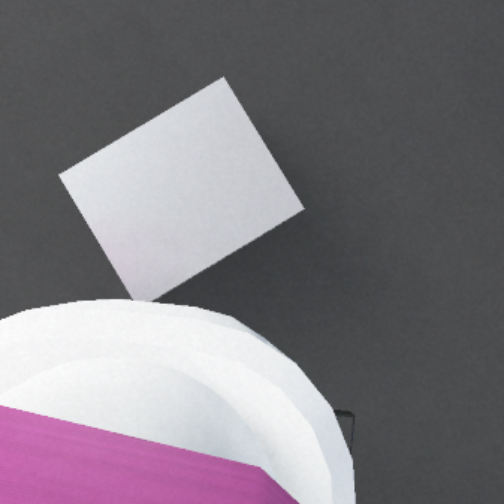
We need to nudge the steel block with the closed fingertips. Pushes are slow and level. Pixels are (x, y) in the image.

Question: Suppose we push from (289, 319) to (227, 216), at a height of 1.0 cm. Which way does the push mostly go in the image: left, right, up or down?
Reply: up

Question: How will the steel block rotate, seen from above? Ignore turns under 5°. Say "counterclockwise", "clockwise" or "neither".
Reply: counterclockwise
